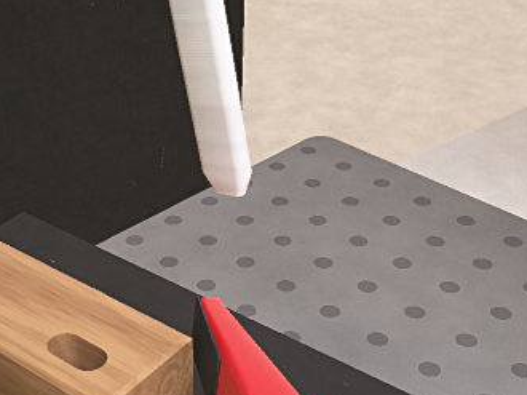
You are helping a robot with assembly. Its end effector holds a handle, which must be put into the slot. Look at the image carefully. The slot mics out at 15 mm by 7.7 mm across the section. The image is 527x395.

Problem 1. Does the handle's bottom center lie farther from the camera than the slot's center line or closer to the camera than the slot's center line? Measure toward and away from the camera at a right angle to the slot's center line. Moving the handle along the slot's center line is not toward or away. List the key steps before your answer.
Bottom at (230, 192), slot at (76, 351)
Gap along the axis ≈ 38.0 mm
Pushed straight in, it lands at (227, 351)
Its miss has a component of 8.8 px closer to the camera
Scale that way ≈ 3.13 px/mm
Offset = 8.8 / 3.13 = 2.8 mm
Final answer: Closer

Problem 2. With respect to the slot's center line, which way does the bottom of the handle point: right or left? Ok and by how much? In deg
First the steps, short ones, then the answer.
Bottom at (230, 192)
20 mm back along its center line: (210, 80)
If it were straight, that would be at (232, 85)
The difference has a component of 20.1 px left
At about 6.02 px/mm, that's 20.1 / 6.02 = 3.3 mm
Its rear end leans asin(3.3 / 20) = 9° that way, so its bottom points right
Final answer: 9 deg right

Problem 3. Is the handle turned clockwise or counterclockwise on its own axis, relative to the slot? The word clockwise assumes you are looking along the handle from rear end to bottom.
Clockwise

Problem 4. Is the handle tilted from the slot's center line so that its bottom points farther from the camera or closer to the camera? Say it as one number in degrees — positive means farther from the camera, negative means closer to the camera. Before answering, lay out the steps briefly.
If it were straight, the handle would be seen about 59° from end-on
It's seen about 70° from end-on
Its rear end leans 70 - 59 = 11° farther from the camera, so its bottom points closer to the camera
Final answer: -11
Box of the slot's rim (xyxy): [46, 333, 107, 371]
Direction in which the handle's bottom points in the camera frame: [0.22, 0.84, 0.50]
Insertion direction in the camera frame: [0.04, 0.74, 0.67]
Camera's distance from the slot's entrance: 17.7 cm
